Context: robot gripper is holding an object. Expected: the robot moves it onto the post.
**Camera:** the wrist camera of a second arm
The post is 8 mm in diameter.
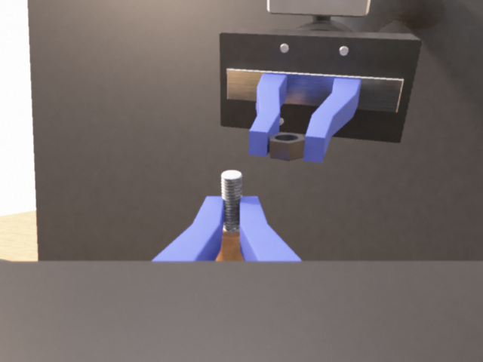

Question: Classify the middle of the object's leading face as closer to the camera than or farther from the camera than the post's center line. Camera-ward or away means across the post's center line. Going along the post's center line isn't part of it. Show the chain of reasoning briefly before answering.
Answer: Leading end at (286, 154), post at (231, 174)
Gap along the axis ≈ 6.5 mm
Pushed straight on, it lands at (285, 170)
Its miss has a component of 4.6 px farther from the camera
Scale that way ≈ 1.05 px/mm
Offset = 4.6 / 1.05 = 4.4 mm
Final answer: Farther
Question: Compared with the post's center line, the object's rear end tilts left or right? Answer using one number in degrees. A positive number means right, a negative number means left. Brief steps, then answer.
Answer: Leading end at (286, 154)
10 mm back along its center line: (286, 129)
If it were straight, that would be at (287, 129)
The difference has a component of 0.8 px left
At about 2.71 px/mm, that's 0.8 / 2.71 = 0.3 mm
Its rear end leans asin(0.3 / 10) = 2° that way, so its leading end points right
Final answer: -2
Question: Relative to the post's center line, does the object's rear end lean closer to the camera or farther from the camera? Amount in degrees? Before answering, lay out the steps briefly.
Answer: If it were straight, the object would be seen about 69° from end-on
It's seen about 72° from end-on
Its rear end leans 72 - 69 = 3° farther from the camera, so its leading end points closer to the camera
Final answer: Farther, 3 deg
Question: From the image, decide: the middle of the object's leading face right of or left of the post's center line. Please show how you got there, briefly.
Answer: Leading end at (286, 154), post at (231, 174)
Gap along the axis ≈ 6.5 mm
Pushed straight on, it lands at (285, 170)
Its miss has a component of 53.6 px right
Scale that way ≈ 2.61 px/mm
Offset = 53.6 / 2.61 = 20.5 mm
Final answer: Right
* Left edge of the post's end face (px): (221, 174)
